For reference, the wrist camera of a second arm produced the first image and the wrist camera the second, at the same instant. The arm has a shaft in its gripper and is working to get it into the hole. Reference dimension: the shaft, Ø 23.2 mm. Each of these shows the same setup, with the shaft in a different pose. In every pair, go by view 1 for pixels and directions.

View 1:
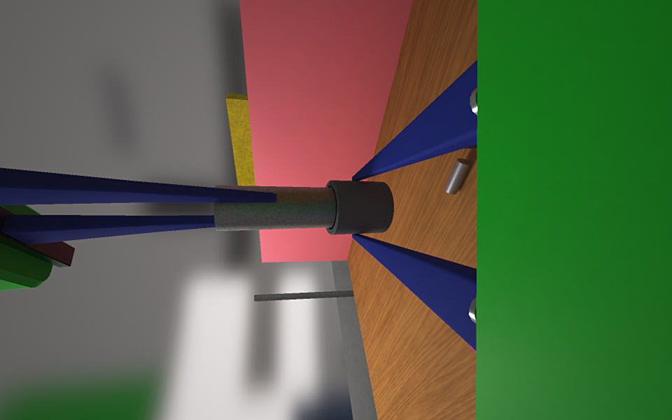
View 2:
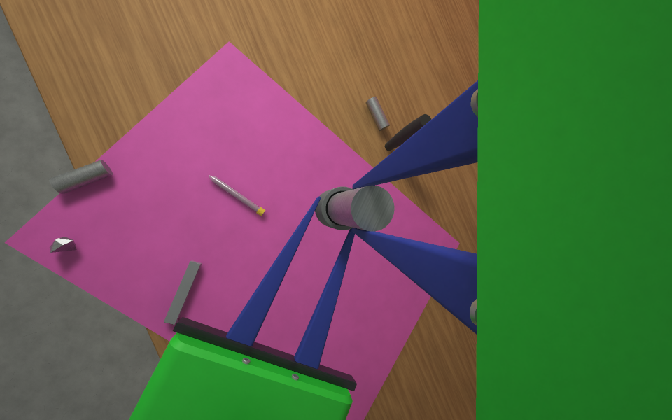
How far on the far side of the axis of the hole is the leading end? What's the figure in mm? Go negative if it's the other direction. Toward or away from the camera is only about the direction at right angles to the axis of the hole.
0.0

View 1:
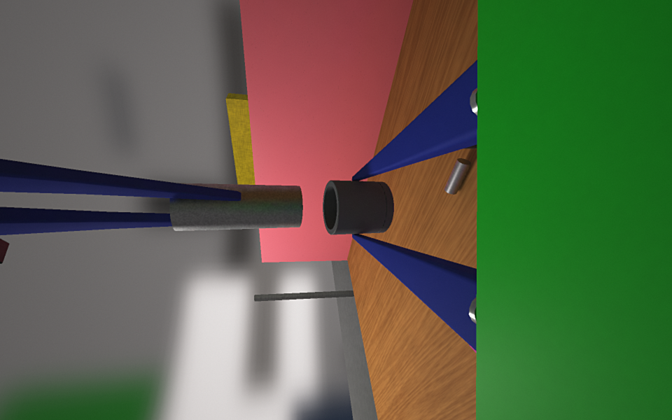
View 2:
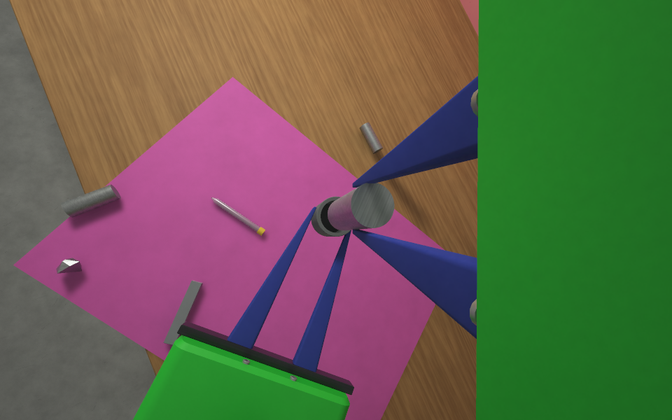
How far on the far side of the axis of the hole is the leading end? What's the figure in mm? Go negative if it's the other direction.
+0.3

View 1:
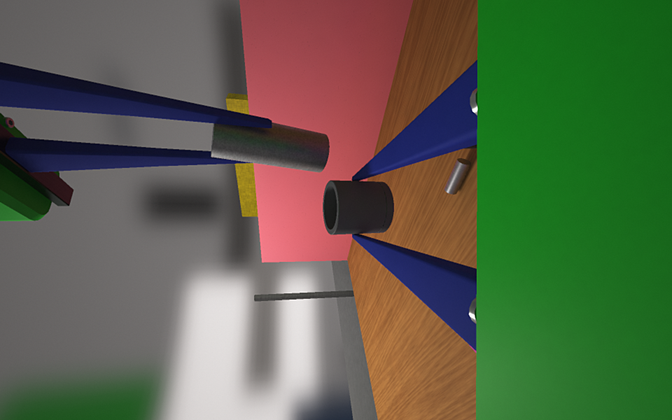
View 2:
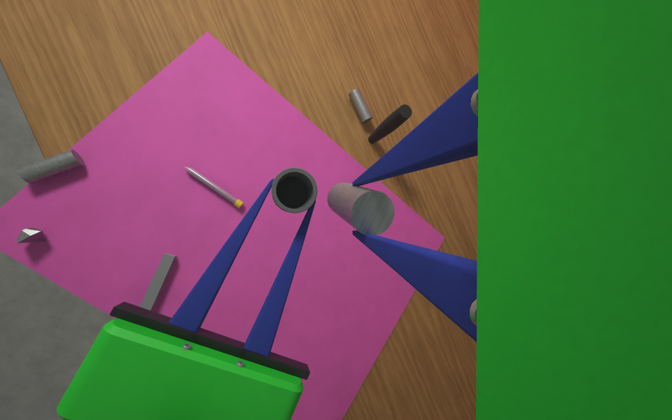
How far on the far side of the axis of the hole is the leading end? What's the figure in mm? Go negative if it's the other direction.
+13.3

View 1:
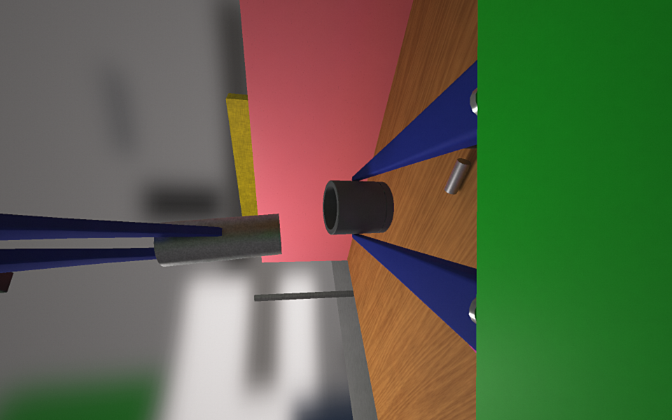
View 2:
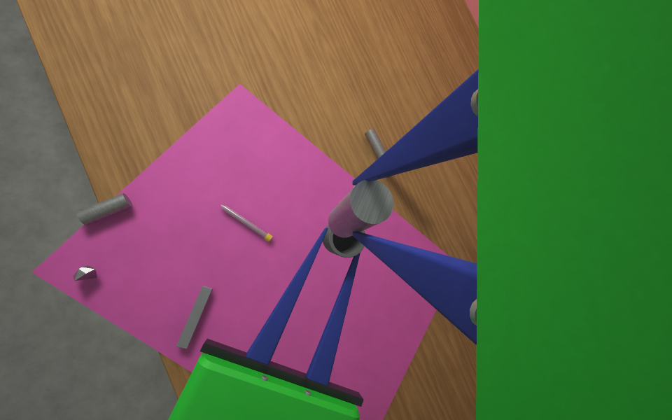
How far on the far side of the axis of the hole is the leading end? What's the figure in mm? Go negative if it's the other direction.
+8.2

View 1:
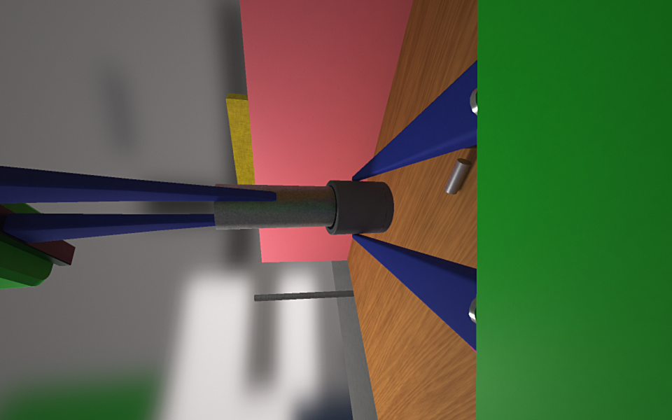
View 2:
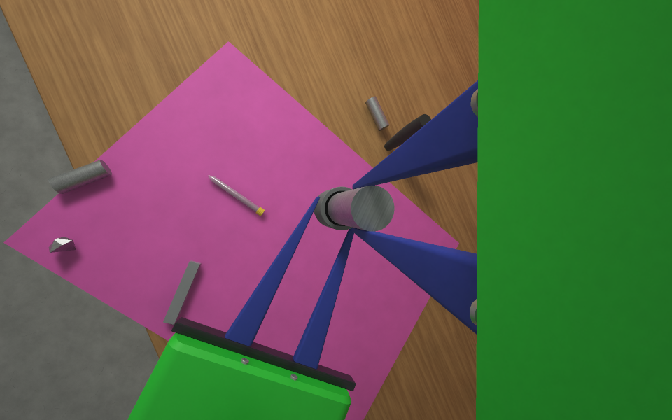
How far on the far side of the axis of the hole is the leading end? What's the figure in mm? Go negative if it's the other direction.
+0.4
